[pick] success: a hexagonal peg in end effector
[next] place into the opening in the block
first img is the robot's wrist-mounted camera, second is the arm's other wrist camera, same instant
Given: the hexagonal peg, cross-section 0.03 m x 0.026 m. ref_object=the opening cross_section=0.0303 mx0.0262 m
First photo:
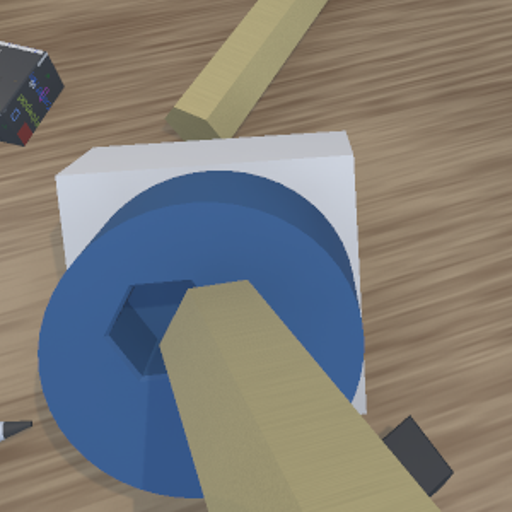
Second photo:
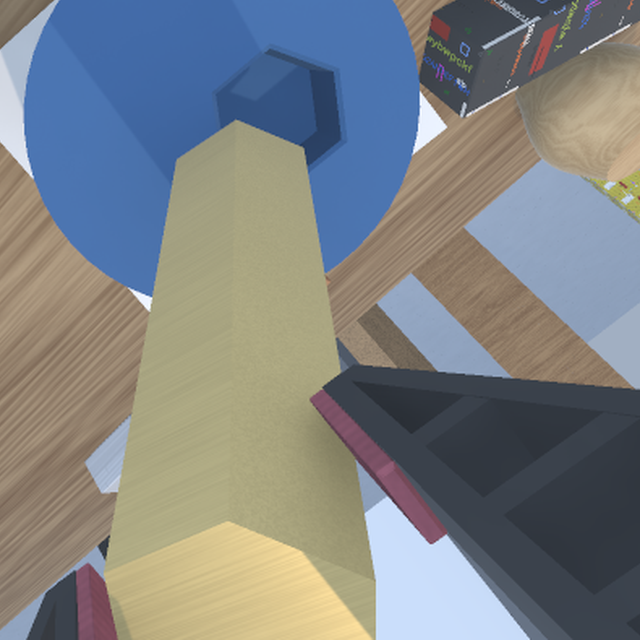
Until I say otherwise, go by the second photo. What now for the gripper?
Swing the hexagonal peg's tail end 9° right and 16° toward the top of the picture, pivoting on its tip. Turn it 2° counterclockwise, as seen from its tail end. Shift the hexagonal peg 10.0 mm right and 13.6 mm toward the top of the picture. Then push it straight in.
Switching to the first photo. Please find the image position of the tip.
x=220, y=333
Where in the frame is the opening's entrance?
x=165, y=330
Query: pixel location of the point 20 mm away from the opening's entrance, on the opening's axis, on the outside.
x=149, y=370
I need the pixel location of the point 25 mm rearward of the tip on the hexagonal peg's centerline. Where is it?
x=240, y=371
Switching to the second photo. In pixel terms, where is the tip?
x=241, y=186
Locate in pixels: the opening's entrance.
x=279, y=117
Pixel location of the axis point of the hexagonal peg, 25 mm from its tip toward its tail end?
x=241, y=242
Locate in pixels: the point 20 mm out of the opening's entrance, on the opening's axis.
x=302, y=125
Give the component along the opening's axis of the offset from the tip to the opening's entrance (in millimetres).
12.4
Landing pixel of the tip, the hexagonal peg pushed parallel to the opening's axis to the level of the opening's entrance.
x=232, y=177
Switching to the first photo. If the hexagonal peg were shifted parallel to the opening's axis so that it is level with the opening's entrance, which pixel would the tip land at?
x=225, y=312
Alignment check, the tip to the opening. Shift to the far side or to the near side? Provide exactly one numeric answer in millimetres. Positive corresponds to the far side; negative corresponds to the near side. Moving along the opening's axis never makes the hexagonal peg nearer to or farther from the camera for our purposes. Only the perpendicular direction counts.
9.4
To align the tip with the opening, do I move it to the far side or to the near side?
Far side
